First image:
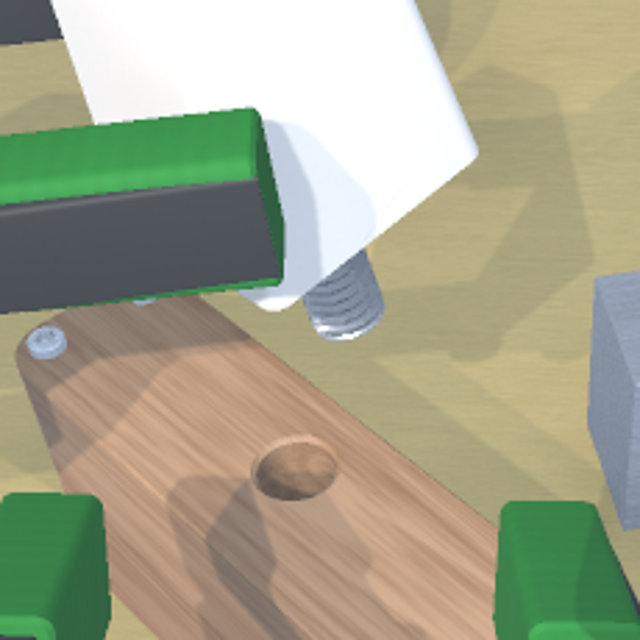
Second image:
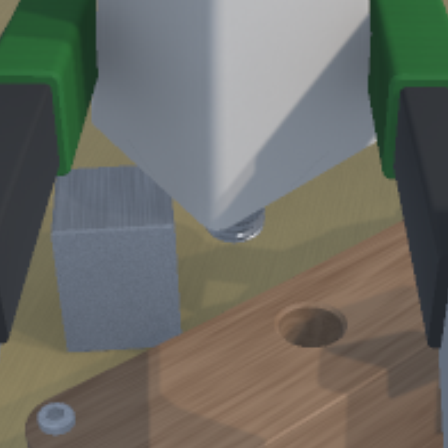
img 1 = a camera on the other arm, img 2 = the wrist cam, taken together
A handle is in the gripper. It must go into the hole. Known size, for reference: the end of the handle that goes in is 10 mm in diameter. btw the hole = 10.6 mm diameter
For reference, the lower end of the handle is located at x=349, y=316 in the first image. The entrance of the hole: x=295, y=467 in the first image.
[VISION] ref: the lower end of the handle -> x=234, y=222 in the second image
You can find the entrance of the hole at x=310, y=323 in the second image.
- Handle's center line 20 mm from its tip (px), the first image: x=299, y=187
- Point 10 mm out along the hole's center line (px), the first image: x=285, y=411
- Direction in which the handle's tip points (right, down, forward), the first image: [0.25, 0.58, 0.78]
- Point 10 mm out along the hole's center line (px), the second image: x=312, y=274
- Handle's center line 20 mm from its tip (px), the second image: x=233, y=127
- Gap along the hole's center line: 14.3 mm
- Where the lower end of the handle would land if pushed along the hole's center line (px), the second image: x=235, y=292
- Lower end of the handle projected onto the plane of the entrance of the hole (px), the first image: x=359, y=398
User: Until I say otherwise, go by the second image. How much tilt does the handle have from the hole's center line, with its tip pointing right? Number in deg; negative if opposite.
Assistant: 0
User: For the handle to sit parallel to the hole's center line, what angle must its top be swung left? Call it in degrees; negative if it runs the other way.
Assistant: 0
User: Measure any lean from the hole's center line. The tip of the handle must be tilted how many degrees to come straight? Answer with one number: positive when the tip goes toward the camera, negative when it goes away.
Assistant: +12°
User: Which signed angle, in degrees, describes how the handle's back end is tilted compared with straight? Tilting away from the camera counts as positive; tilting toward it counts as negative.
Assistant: -12°
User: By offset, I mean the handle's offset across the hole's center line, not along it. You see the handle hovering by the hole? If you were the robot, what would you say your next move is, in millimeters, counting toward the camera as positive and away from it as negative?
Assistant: +8.3 mm
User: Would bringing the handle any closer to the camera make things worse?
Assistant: No
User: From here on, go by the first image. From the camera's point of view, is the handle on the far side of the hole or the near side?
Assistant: The far side
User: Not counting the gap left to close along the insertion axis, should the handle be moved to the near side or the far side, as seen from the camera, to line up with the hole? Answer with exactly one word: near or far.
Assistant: near
